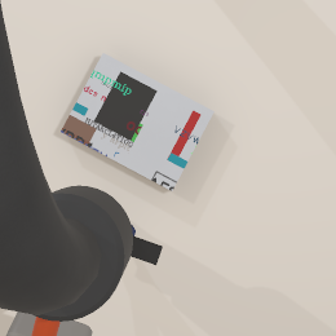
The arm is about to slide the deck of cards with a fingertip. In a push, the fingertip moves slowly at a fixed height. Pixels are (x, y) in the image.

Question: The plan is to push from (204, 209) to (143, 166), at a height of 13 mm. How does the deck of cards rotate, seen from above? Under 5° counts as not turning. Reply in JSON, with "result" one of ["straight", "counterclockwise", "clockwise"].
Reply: {"result": "clockwise"}
